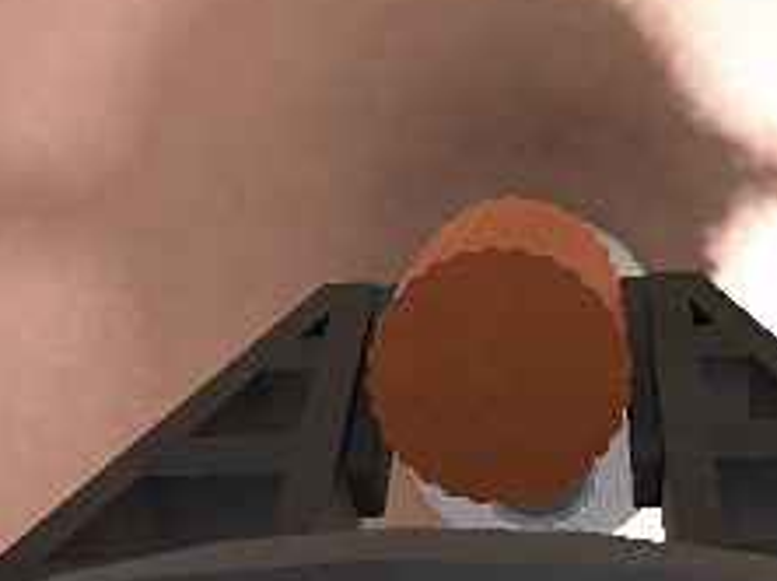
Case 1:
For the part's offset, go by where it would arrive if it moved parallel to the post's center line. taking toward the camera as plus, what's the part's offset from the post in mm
+16.5 mm
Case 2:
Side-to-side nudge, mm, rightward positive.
3.3 mm
